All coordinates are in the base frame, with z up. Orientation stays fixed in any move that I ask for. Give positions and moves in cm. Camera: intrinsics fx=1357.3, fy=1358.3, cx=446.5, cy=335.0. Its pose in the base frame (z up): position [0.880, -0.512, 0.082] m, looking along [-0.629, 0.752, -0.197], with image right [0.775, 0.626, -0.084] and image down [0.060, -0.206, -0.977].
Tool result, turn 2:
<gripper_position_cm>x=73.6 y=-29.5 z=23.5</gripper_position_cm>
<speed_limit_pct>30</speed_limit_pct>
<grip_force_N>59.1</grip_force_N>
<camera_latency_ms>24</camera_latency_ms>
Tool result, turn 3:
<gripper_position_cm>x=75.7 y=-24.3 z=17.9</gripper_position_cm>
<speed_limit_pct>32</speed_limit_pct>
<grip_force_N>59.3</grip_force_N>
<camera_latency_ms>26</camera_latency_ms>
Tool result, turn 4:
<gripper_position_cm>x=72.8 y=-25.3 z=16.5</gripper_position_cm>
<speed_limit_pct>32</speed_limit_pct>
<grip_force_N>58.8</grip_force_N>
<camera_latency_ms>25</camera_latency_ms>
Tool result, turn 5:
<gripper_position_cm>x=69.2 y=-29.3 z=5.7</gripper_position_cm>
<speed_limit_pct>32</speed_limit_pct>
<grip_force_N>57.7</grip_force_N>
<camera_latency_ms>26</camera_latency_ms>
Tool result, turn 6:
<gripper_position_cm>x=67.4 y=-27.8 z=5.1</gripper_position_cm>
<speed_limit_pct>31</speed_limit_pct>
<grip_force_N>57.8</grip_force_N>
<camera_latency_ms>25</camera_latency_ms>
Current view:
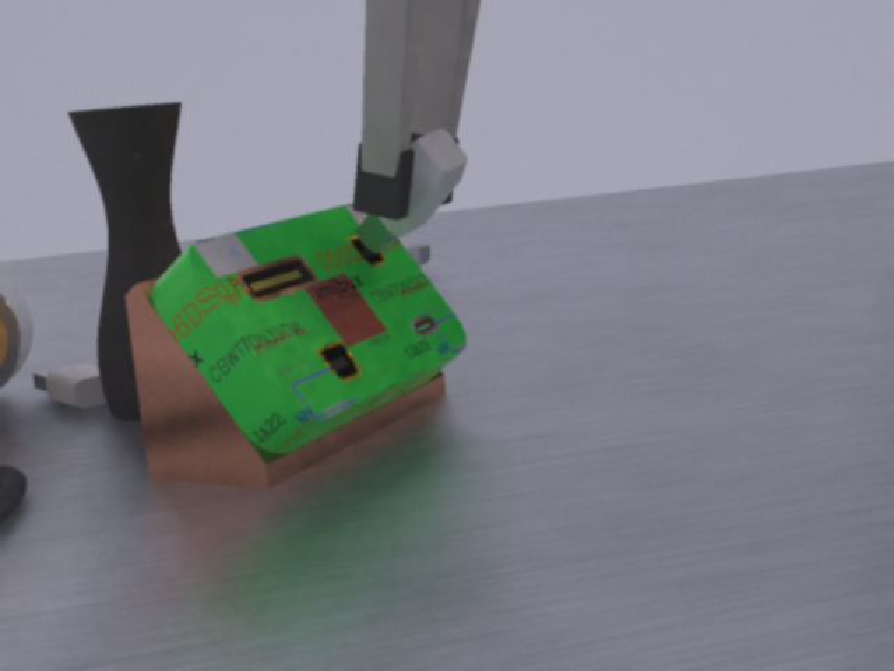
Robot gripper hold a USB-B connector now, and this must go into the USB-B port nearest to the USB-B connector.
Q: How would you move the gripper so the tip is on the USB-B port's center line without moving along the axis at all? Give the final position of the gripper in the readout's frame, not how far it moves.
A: x=67.5 y=-27.8 z=5.0

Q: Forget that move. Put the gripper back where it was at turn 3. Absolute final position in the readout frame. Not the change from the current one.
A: x=75.7 y=-24.3 z=17.9
